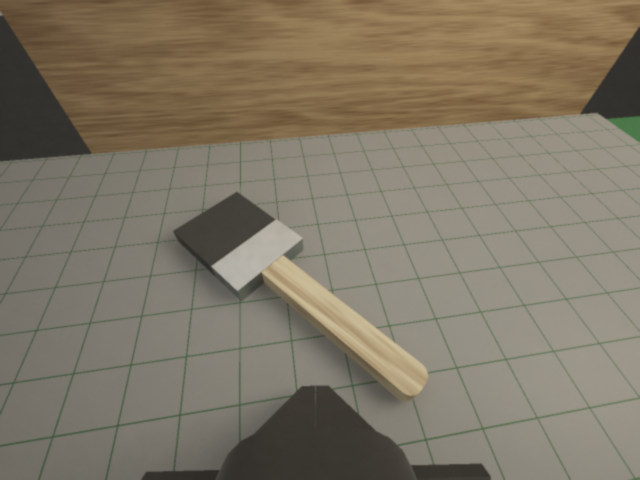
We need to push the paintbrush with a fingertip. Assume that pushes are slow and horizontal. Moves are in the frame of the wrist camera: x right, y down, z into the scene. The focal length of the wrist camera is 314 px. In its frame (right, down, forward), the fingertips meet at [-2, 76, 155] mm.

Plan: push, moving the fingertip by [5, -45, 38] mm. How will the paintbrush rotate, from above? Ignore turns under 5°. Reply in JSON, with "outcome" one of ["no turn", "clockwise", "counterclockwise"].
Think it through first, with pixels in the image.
The push goes from [315, 392] to [324, 289].
In the image, it goes mostly up.
The center of mass is at [270, 266].
The push's line passes right of the center of mass.
Pushing up, right of the center of mass, turns it counterclockwise.
Answer: {"outcome": "counterclockwise"}

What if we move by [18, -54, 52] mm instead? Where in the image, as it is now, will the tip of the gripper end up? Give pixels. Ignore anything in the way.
[343, 272]

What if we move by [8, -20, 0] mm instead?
[331, 352]

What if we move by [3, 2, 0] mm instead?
[321, 397]

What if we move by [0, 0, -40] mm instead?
[313, 446]
